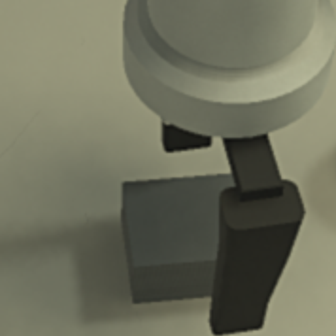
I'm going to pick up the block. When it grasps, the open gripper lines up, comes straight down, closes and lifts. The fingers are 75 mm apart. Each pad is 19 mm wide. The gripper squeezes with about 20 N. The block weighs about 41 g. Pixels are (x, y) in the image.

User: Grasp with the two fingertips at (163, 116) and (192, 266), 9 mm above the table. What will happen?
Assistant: A finger hits the block on the way in.
